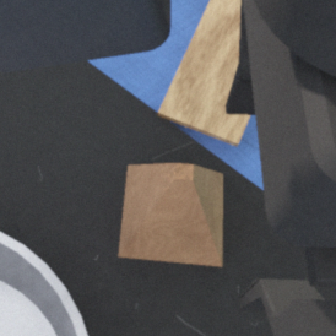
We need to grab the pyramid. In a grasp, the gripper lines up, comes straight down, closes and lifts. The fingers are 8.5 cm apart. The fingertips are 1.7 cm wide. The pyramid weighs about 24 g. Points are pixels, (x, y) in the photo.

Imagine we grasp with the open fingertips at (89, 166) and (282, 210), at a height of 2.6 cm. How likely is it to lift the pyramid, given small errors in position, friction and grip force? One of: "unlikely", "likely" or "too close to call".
too close to call
